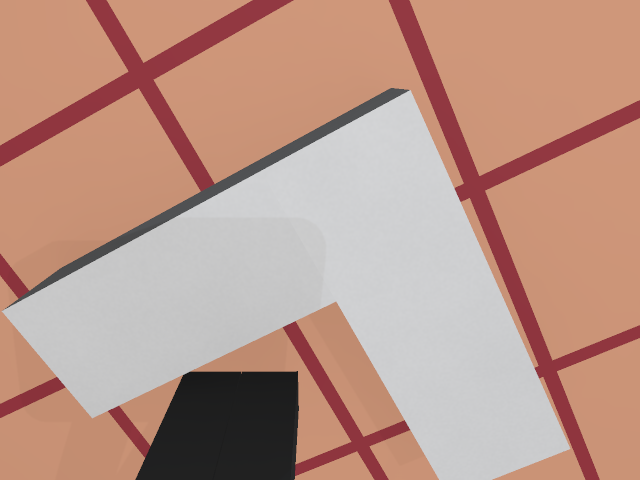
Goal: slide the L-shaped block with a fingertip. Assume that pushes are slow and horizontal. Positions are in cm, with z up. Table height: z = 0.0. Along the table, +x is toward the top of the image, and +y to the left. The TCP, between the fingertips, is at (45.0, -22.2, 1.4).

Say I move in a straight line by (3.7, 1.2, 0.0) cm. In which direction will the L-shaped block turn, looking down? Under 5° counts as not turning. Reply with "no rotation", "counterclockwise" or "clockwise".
clockwise

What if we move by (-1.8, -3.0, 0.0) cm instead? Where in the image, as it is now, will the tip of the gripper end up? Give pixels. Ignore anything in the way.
(371, 451)
